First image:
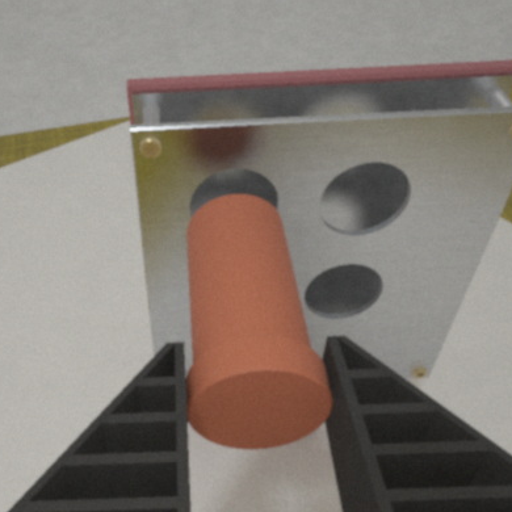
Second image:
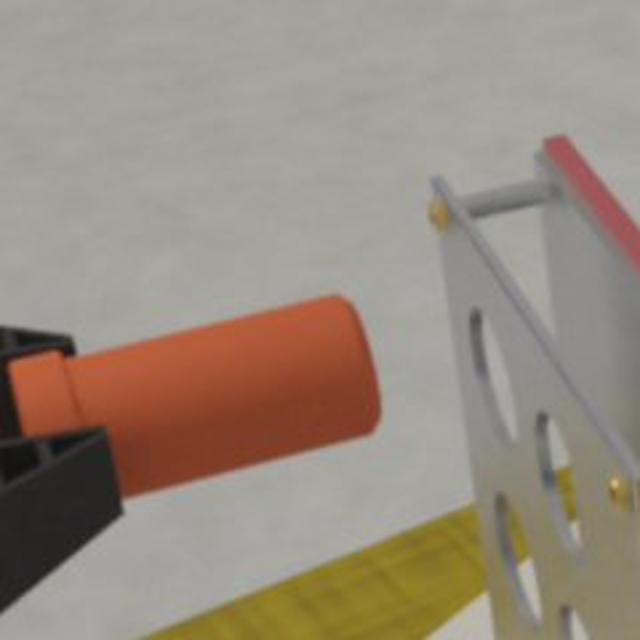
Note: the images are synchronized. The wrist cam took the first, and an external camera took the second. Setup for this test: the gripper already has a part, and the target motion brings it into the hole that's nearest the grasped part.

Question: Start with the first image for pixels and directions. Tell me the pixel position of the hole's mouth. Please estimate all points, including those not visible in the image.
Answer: [234, 206]
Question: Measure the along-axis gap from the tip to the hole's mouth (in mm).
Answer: 22.2 mm
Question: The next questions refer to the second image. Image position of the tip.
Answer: [364, 361]
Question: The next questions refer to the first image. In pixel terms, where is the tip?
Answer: [234, 229]
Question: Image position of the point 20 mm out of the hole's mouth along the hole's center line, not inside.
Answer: [240, 249]
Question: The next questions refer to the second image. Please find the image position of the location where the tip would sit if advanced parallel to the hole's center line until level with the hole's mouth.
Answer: [483, 331]
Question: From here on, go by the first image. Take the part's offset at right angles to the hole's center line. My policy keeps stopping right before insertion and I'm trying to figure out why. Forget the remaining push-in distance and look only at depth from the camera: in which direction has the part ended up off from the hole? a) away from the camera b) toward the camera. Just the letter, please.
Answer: b
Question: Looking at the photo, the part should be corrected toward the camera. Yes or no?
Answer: No
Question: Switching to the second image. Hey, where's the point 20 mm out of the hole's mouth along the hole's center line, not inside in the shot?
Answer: [385, 407]
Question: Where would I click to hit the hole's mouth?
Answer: [492, 380]
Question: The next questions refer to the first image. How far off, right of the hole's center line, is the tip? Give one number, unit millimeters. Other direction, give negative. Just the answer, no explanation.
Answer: -0.9
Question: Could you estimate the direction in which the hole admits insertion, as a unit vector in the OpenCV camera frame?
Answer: [-0.01, -0.72, 0.69]
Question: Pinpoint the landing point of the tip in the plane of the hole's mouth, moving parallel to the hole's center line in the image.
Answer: [227, 182]
